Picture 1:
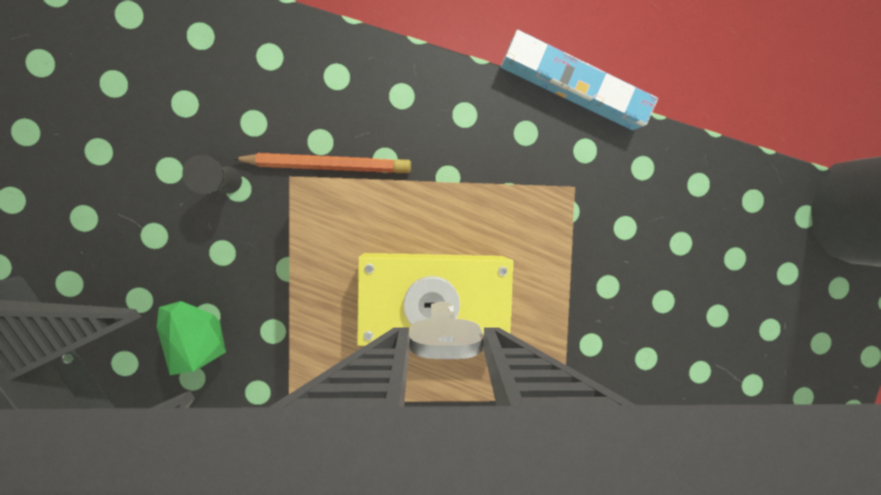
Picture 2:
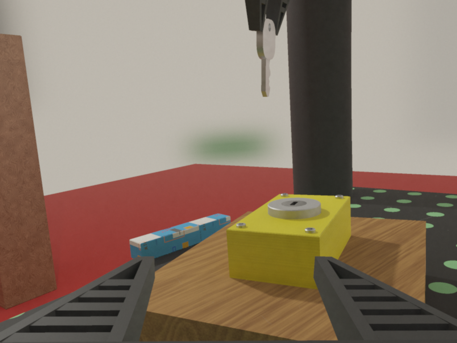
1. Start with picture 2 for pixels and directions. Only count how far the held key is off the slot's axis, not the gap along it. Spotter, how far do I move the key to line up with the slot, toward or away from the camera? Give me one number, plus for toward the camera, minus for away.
+4.4 mm

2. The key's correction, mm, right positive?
12.2 mm

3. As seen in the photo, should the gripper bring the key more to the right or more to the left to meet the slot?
It should bring it more to the right.

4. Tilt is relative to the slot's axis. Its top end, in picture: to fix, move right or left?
left

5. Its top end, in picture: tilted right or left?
right

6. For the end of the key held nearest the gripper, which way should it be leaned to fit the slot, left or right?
left

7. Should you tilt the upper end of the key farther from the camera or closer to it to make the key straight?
farther

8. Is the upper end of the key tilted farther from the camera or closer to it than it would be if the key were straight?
closer
